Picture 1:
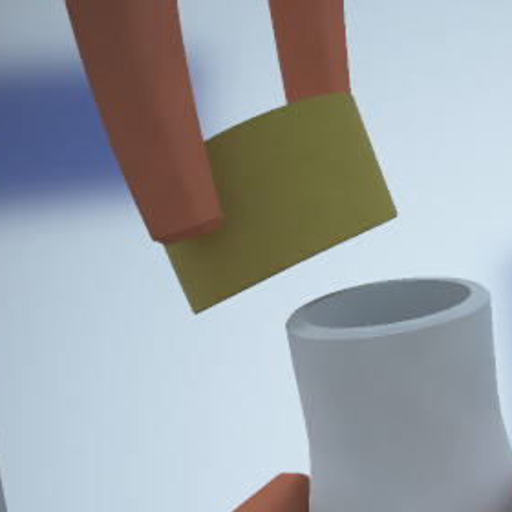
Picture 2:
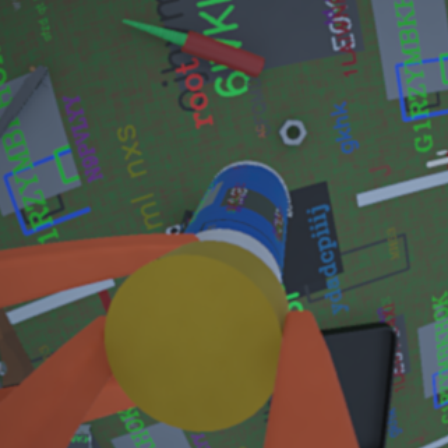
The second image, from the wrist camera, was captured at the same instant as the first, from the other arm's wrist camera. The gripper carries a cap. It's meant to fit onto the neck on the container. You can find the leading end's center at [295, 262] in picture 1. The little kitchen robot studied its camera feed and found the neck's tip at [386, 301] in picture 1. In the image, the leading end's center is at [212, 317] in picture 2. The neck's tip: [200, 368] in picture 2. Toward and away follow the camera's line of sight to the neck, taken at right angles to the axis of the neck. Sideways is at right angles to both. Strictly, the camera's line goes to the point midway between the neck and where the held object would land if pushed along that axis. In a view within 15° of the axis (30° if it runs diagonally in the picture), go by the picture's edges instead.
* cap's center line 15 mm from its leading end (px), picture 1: [257, 171]
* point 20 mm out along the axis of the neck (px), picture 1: [371, 149]
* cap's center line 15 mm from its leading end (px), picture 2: [196, 340]
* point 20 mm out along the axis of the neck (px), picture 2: [186, 427]
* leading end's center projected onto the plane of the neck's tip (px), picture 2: [215, 305]
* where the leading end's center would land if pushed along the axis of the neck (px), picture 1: [299, 294]
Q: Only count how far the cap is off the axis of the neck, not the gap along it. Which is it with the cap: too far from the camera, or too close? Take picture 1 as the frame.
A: Too far from the camera, 14.3 mm.
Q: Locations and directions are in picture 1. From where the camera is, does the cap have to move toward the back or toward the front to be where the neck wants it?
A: front
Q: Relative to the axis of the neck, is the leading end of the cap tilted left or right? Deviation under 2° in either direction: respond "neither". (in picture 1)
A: right
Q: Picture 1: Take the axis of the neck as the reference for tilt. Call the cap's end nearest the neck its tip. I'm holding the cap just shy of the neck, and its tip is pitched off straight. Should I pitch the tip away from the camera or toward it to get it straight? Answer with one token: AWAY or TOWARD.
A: AWAY
